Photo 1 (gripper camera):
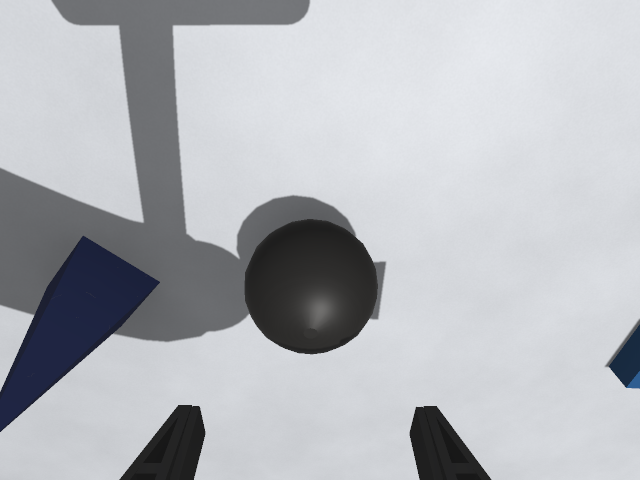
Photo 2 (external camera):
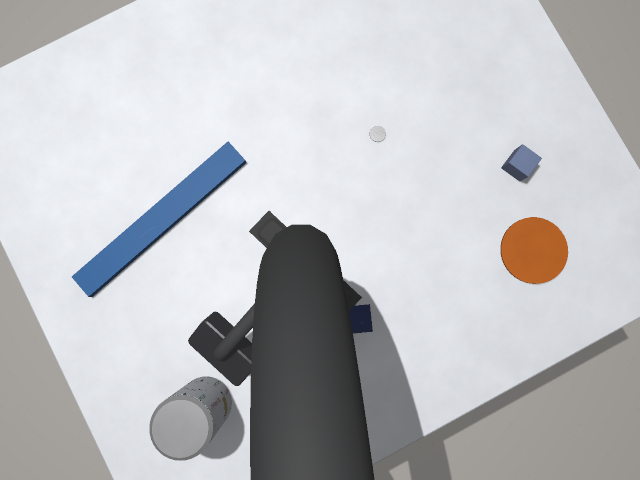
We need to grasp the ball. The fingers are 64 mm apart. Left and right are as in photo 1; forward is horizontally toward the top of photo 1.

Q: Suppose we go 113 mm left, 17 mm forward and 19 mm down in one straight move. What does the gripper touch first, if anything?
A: The pyramid
